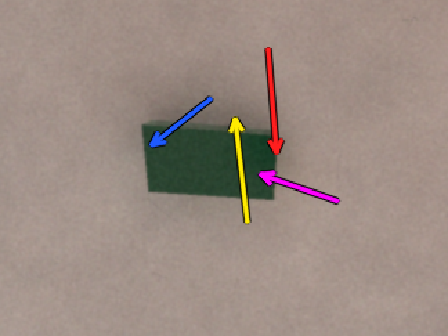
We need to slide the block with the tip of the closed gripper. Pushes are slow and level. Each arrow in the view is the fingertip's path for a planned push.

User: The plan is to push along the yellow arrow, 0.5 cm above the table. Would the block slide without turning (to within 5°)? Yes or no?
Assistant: No
